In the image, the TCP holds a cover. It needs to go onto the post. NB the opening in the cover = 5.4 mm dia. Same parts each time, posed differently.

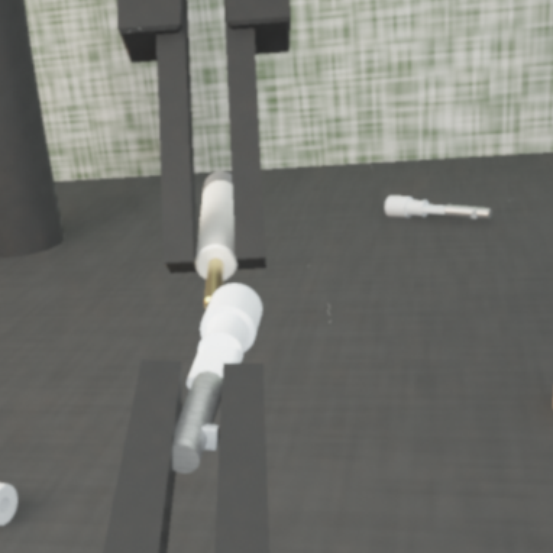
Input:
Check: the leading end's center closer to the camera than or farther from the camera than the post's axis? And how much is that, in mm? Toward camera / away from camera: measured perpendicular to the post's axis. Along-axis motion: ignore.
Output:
0.4 mm closer
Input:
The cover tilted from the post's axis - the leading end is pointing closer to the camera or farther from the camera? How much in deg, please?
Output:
4 deg farther
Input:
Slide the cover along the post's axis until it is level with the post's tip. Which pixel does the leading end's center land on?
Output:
(236, 305)

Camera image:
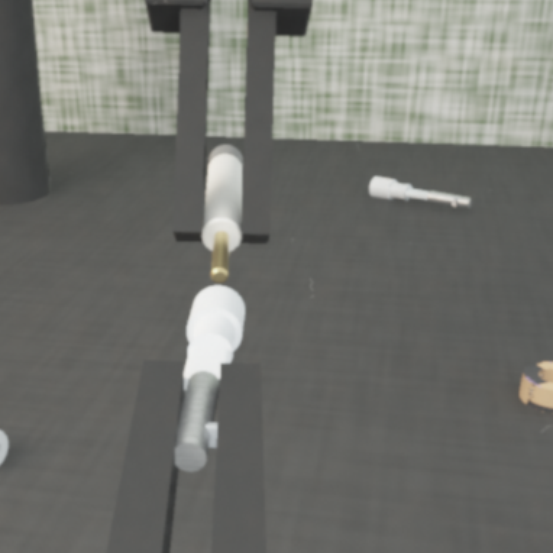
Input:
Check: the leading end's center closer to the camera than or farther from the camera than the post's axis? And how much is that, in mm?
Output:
1.2 mm farther
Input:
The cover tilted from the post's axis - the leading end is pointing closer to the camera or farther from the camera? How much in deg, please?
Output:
8 deg farther
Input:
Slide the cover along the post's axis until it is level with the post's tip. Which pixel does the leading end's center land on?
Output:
(220, 280)

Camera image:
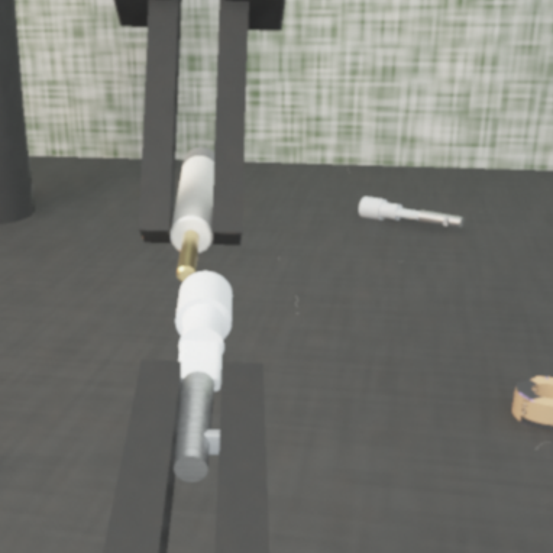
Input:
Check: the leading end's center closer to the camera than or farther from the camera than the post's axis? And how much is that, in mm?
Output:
4.1 mm farther
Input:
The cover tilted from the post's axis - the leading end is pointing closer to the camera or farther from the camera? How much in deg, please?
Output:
0 deg
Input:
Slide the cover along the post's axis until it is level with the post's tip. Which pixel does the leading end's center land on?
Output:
(206, 291)

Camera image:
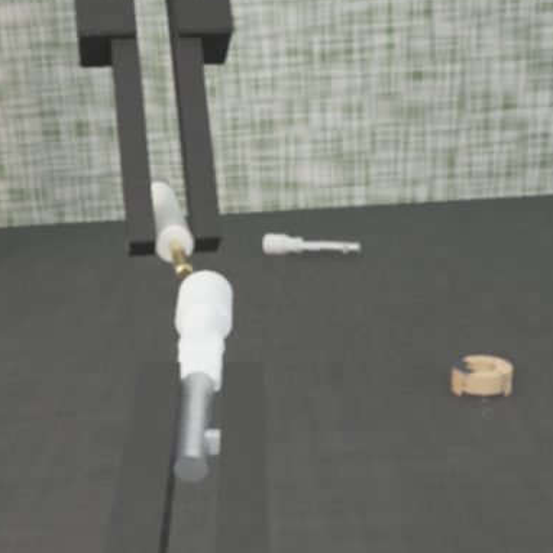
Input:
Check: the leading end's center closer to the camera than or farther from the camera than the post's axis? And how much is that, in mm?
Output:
2.0 mm closer
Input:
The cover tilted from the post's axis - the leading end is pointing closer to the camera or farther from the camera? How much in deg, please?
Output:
2 deg closer
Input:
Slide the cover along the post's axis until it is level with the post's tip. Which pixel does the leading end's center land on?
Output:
(194, 263)

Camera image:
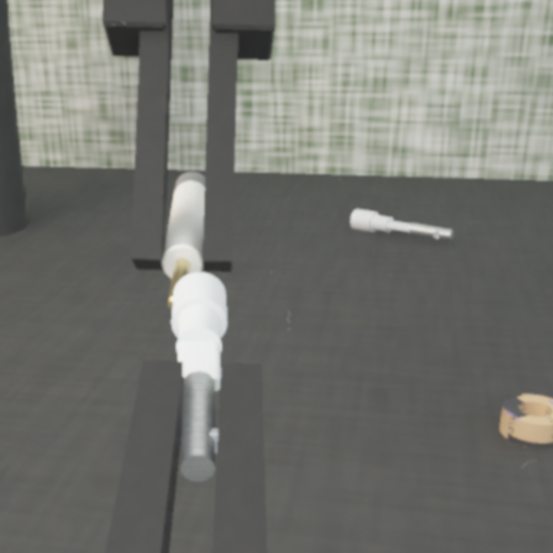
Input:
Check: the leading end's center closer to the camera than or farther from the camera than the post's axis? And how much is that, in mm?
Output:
4.7 mm closer
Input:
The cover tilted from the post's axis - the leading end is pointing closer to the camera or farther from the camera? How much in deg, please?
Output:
1 deg farther
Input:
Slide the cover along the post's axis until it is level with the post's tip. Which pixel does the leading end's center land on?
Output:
(199, 292)
